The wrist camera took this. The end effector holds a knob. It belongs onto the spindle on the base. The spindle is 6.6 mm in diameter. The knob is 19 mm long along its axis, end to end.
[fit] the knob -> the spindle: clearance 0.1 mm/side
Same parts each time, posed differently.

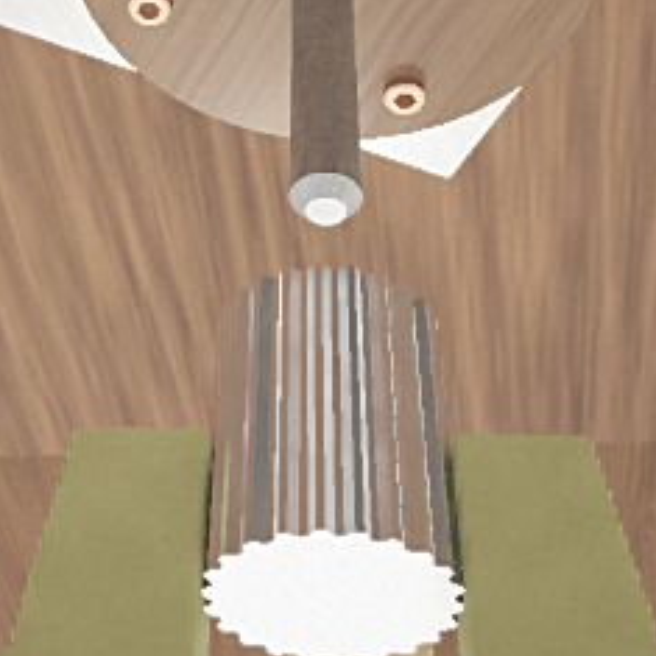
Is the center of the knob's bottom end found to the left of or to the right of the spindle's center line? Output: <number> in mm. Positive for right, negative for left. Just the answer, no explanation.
0
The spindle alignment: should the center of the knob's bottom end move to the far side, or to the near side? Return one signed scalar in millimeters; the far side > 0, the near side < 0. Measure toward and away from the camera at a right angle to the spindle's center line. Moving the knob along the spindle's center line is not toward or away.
0
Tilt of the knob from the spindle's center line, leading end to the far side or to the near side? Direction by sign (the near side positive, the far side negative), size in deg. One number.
0.0
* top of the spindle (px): (326, 211)

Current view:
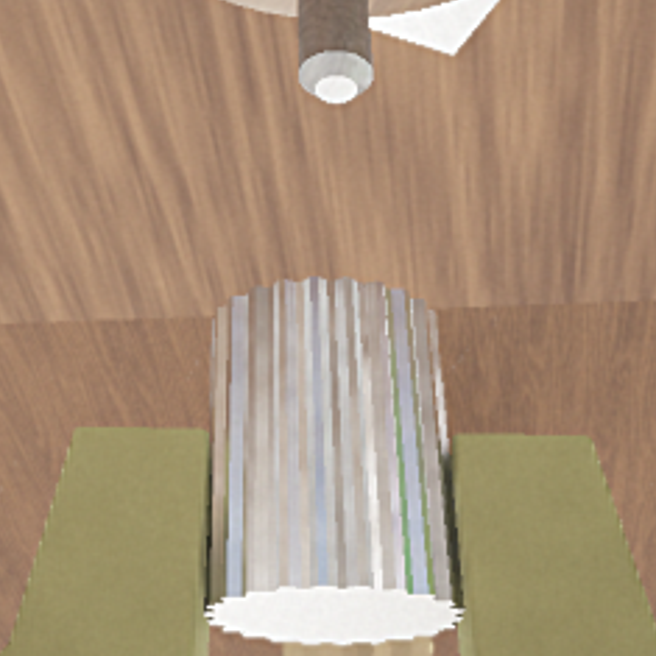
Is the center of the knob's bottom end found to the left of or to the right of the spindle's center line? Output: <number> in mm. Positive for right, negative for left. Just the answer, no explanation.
-2
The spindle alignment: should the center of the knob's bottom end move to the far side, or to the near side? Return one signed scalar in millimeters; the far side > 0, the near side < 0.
-7
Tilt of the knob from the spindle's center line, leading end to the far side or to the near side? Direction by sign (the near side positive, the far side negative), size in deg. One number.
+7.7
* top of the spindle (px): (336, 89)
